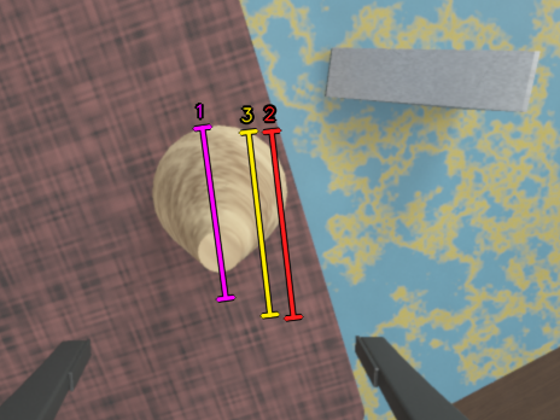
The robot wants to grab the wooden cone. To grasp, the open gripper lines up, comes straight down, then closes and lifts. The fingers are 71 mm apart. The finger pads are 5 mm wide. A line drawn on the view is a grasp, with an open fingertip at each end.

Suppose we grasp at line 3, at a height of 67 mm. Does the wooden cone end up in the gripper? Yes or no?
No
